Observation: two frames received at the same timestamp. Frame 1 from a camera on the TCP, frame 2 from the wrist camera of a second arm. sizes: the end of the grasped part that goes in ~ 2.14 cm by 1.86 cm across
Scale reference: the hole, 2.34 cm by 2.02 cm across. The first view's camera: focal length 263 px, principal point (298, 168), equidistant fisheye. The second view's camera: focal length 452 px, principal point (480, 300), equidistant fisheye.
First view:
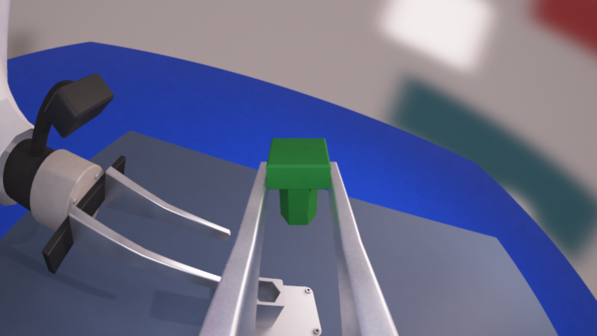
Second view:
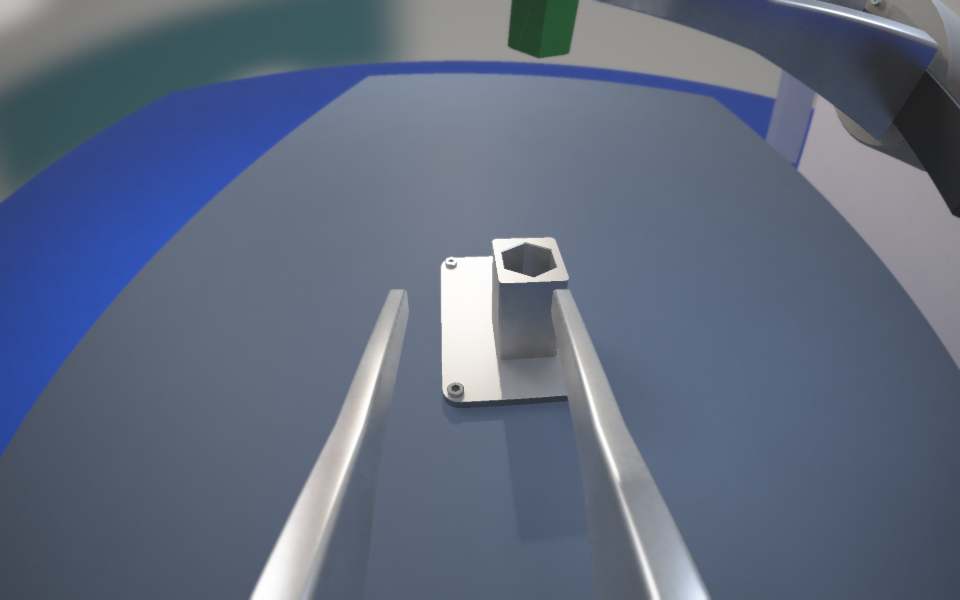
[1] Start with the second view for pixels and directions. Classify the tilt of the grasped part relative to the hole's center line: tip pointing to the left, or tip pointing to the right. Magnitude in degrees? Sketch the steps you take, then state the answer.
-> Tip at (537, 44)
10 mm back along its center line: (541, 16)
If it were straight, that would be at (538, 14)
The difference has a component of 2.9 px to the right
At about 3.35 px/mm, that's 2.9 / 3.35 = 0.9 mm
Its top leans asin(0.9 / 10) = 5° that way, so its tip points to the left
=> left, 5°
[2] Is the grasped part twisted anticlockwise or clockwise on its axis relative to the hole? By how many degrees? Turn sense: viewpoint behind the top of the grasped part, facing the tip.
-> clockwise, 8°
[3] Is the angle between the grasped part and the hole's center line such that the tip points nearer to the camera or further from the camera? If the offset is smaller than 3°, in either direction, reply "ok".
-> further
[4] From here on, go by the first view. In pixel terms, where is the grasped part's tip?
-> (298, 215)
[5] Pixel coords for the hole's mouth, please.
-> (266, 291)
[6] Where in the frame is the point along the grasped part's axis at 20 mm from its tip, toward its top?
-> (298, 189)
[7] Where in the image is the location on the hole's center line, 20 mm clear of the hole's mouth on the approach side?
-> (272, 277)
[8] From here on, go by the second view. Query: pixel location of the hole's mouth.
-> (529, 258)
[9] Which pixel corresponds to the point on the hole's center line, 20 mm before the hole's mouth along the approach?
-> (532, 214)
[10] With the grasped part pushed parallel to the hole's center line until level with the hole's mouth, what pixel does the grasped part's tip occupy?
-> (526, 258)
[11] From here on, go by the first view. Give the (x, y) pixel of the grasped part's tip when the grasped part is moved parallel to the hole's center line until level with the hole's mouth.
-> (266, 289)
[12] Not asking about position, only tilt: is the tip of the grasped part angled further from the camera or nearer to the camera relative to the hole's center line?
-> further
